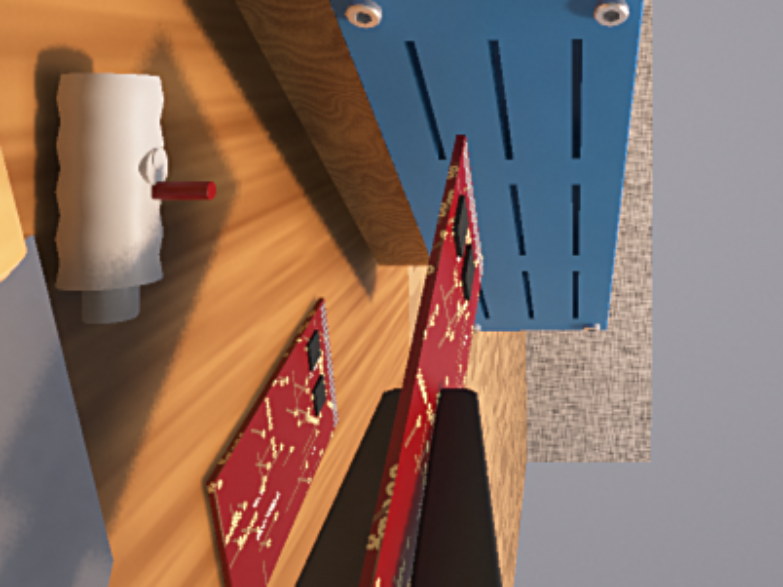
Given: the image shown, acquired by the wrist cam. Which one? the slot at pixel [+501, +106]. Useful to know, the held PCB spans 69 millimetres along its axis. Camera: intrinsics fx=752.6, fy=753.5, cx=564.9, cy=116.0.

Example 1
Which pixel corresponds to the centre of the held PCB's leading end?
(471, 206)
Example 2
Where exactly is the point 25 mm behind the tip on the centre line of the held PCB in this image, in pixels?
(449, 325)
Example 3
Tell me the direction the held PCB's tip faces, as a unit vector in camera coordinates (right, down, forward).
[0.06, -0.72, 0.69]
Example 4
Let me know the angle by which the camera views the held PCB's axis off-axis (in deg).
54
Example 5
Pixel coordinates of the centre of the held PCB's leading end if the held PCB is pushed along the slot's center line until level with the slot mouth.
(477, 122)
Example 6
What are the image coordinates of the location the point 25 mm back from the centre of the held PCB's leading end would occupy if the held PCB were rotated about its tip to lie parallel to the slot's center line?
(461, 336)
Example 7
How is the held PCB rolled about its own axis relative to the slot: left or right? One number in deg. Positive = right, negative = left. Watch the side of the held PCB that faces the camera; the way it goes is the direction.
+1
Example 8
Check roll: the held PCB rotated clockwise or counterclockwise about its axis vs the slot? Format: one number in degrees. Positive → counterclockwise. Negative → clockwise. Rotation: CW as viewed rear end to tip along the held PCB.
-1
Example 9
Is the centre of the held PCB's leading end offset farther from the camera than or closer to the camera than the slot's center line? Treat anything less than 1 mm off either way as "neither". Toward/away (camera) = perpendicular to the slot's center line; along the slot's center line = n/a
farther
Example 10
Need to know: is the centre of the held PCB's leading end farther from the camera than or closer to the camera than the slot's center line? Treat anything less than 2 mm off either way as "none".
farther
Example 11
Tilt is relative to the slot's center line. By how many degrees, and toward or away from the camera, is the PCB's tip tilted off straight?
10 degrees, away from the camera.
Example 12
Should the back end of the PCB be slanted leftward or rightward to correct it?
It should be slanted rightward.
